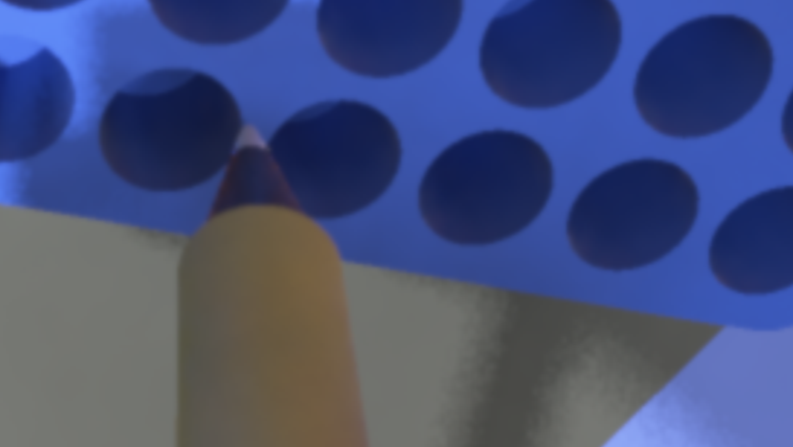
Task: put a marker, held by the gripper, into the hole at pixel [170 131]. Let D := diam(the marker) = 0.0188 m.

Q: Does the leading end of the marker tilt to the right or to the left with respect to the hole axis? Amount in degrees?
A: 7° right
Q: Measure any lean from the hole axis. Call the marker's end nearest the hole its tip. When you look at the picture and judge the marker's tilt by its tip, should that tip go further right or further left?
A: The tip should go further left.
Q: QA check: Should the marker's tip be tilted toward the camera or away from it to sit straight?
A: The tip should be tilted 4° toward the camera.
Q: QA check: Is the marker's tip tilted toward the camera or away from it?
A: The tip is tilted 4° away from the camera.
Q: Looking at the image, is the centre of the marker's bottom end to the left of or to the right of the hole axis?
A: right
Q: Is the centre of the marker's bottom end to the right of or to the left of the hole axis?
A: right
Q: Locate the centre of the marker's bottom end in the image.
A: (248, 131)
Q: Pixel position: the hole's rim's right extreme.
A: (240, 111)
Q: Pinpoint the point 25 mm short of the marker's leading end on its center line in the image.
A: (256, 233)
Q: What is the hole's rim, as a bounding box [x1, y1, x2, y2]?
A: [98, 67, 242, 191]
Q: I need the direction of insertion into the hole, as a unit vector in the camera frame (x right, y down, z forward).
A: [-0.11, -0.54, 0.84]
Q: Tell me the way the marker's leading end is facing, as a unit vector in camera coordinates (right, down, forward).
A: [0.02, -0.51, 0.86]
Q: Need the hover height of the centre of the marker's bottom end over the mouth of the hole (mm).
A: 2.2
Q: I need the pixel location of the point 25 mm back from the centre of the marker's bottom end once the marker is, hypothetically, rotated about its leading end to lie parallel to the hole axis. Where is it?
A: (283, 239)
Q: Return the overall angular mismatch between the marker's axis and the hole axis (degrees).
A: 8
